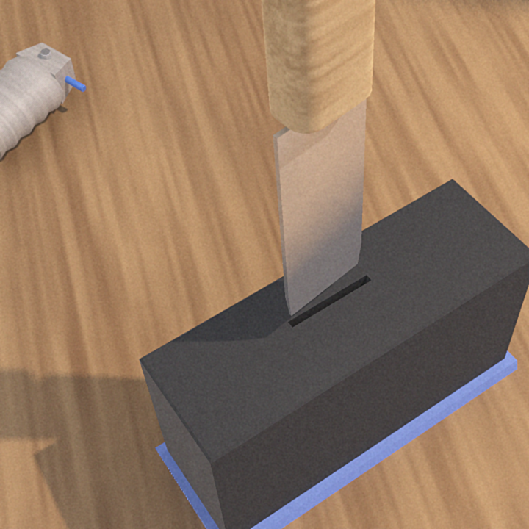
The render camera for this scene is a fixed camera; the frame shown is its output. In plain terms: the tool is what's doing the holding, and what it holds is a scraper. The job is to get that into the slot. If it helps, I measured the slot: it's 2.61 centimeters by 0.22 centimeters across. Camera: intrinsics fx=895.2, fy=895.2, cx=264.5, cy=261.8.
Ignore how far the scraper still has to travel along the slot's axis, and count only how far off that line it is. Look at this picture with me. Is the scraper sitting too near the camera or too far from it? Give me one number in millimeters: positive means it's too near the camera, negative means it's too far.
+2.8 mm
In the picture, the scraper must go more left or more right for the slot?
More right
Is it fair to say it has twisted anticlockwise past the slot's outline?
Yes
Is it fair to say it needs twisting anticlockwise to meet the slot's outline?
No
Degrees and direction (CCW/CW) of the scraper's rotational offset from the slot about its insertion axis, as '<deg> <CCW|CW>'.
8 CCW
